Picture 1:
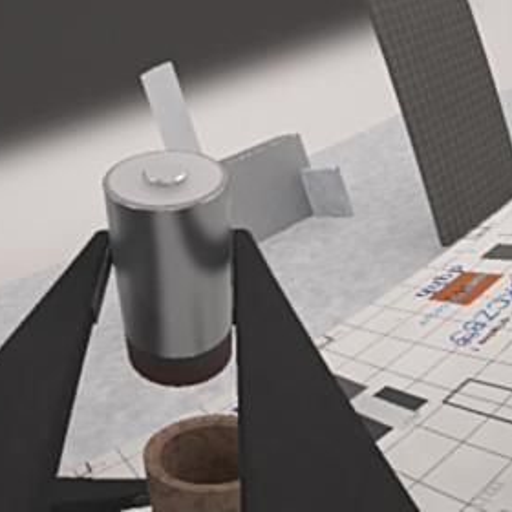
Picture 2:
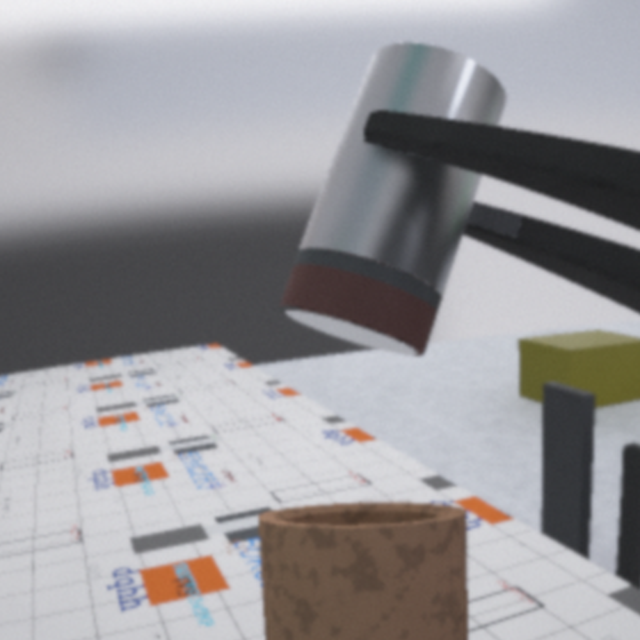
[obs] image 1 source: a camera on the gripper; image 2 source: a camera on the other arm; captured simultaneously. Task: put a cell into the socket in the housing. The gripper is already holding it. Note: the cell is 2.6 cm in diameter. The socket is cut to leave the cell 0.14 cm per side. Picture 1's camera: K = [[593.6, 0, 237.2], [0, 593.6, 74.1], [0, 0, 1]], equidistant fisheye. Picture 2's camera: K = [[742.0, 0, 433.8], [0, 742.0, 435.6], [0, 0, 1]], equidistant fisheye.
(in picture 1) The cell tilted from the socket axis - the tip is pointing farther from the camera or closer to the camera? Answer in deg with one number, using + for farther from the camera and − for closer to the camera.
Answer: +19

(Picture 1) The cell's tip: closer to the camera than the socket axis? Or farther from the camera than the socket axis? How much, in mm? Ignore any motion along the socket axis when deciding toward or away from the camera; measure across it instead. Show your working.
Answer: Picture 1: tip at [180, 350], socket at [212, 449]
Picture 2: tip at [351, 333], socket at [362, 513]
Let g be the gap along the axis, d the offset away from picture 1's camera, and s the offset to the right in picture 1
s ≈ -5.6 mm
In picture 1 it looks 25.9 mm out along the axis: 0.81 g + 0.58 d + 0.01 s = 25.9
In picture 2 it looks -1.2 mm across the axis (right is positive): -1.0 d + 0.01 s = -1.2
Solving: g = 31.2 mm, d = 1.1 mm
Final answer: 1.1 mm farther

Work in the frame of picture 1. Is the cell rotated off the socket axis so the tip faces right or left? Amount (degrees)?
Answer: 0 degrees
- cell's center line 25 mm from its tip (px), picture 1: [172, 272]
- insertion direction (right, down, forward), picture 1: [0.06, 1.00, 0.00]
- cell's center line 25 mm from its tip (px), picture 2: [396, 199]
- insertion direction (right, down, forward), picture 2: [0.02, 1.00, 0.02]
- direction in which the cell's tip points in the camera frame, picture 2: [-0.30, 0.95, -0.02]
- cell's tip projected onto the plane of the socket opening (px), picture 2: [355, 517]
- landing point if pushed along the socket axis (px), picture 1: [191, 449]

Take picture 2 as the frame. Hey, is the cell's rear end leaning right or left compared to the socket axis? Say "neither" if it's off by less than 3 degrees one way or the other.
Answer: right

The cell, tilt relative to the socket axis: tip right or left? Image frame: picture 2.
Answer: left

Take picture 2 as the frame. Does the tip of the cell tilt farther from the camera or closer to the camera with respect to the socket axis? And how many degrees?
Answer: 0 degrees
